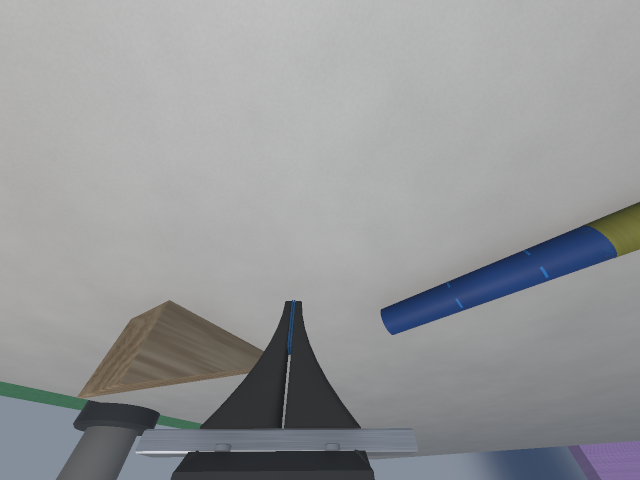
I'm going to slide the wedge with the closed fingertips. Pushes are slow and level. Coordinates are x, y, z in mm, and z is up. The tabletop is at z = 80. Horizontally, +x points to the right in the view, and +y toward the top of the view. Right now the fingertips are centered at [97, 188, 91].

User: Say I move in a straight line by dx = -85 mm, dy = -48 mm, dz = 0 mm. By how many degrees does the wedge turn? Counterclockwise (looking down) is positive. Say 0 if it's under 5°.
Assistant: 30

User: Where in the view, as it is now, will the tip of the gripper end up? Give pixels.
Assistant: [173, 345]

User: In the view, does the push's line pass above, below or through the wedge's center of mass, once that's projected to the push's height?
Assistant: Above it
